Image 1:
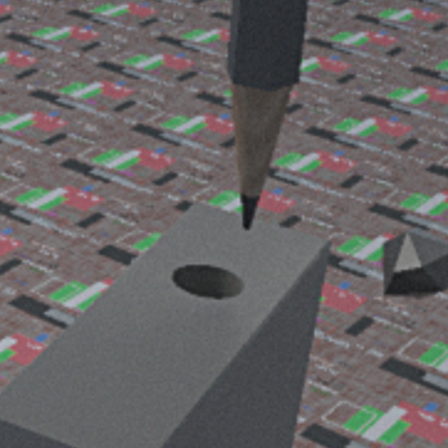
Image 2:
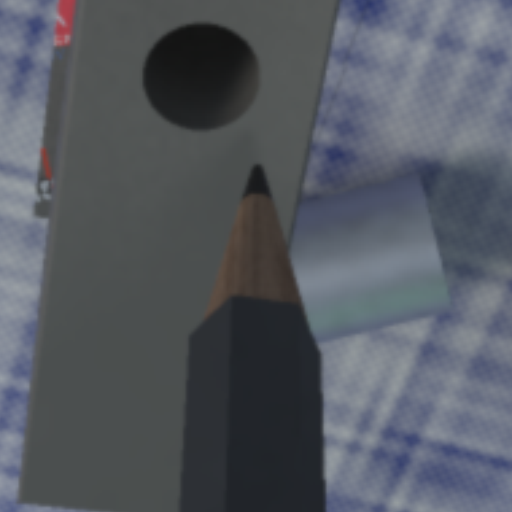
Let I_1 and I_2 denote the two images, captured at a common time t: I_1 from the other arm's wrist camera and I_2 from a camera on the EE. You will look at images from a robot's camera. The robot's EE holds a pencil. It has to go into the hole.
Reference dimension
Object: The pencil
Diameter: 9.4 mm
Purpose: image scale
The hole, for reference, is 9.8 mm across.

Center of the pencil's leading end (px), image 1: [246, 228]
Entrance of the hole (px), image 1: [207, 281]
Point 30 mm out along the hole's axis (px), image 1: [239, 80]
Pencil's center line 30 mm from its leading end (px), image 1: [267, 20]
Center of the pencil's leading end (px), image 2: [257, 169]
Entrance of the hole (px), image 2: [201, 77]
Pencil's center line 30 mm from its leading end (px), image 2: [254, 414]
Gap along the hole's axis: 10.7 mm
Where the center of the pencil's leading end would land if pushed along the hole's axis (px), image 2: [252, 109]
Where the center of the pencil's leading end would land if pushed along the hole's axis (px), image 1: [235, 298]
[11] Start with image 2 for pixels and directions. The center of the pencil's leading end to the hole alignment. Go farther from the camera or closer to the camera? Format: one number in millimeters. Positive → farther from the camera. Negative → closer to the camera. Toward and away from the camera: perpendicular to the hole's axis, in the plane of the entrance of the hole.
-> -3.2
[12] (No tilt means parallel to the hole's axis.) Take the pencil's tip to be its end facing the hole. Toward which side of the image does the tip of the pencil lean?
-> Right
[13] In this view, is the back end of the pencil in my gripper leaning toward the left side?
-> Yes
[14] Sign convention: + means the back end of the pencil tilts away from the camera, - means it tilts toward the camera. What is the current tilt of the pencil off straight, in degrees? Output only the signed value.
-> +5
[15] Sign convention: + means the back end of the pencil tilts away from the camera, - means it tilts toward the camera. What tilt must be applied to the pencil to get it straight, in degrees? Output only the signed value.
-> -5
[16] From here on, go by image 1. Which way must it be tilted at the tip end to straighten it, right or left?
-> left
